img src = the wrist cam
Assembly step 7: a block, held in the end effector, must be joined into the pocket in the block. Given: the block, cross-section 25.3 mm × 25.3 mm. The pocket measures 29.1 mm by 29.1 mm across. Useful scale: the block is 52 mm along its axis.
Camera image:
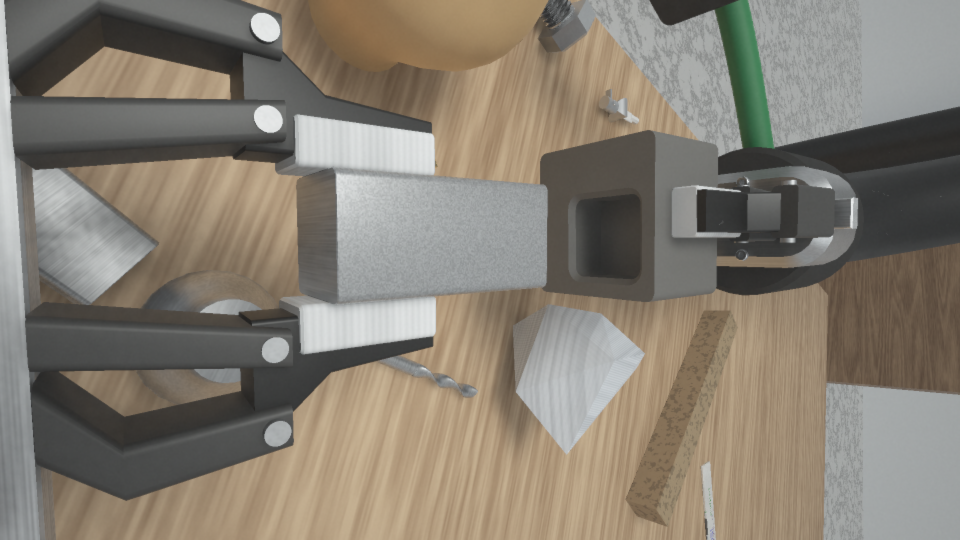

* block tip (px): x=514, y=236
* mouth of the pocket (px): x=602, y=237
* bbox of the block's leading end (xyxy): [485, 183, 548, 288]
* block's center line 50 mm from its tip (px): x=325, y=236
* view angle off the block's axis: 50°
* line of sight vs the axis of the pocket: 40°
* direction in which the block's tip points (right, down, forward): [0.81, -0.04, 0.59]
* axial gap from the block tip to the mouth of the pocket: 54.3 mm
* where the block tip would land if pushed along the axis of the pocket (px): x=640, y=236

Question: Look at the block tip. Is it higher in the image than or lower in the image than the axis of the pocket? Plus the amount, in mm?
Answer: higher, 0.4 mm

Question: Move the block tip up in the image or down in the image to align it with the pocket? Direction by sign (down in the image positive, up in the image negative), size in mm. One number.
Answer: 0.4

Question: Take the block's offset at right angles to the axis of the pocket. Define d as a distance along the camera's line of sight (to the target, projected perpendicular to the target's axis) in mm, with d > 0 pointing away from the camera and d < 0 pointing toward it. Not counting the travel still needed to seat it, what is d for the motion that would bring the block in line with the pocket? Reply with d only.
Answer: 15.8

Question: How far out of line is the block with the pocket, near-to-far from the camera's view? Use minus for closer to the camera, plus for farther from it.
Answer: -15.8 mm
